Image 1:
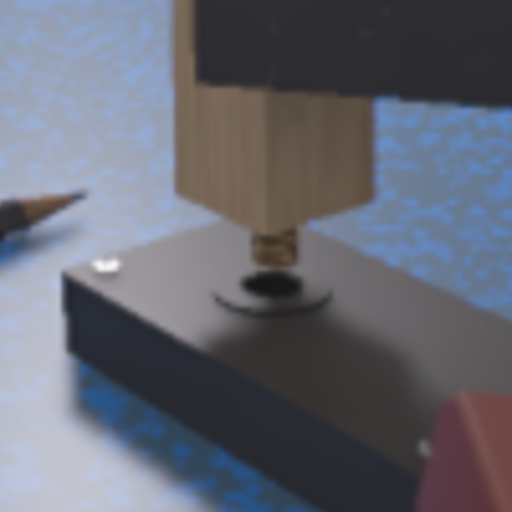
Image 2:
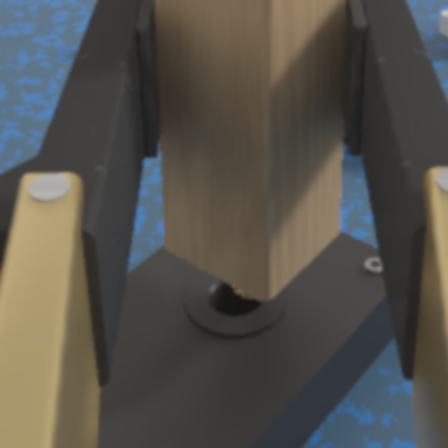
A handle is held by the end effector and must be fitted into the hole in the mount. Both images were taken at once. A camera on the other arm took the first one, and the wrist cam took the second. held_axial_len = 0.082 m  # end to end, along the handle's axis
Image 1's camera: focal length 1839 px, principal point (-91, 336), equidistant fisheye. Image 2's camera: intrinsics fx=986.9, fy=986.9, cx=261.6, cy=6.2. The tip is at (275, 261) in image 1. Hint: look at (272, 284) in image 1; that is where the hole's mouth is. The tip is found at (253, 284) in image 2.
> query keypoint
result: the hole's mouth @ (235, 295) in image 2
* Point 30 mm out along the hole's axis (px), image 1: (271, 104)
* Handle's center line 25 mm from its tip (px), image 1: (274, 112)
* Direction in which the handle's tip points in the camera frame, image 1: [0.08, 0.90, 0.43]
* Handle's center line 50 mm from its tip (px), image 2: (251, 52)
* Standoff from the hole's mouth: 3 mm
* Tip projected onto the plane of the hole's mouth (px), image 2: (253, 294)
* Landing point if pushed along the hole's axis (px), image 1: (275, 275)

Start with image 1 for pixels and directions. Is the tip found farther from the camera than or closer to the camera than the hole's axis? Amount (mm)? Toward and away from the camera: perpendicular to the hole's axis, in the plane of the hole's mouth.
Farther, 3 mm

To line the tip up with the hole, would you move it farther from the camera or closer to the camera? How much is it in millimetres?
Closer, 3 mm

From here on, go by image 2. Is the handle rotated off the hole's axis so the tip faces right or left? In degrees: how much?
0 degrees

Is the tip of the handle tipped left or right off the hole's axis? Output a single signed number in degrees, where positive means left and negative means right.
0

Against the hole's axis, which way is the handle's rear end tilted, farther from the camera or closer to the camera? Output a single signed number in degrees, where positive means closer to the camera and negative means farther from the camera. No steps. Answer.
0

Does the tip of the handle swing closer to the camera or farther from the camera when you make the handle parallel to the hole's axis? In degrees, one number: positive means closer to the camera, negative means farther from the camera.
0
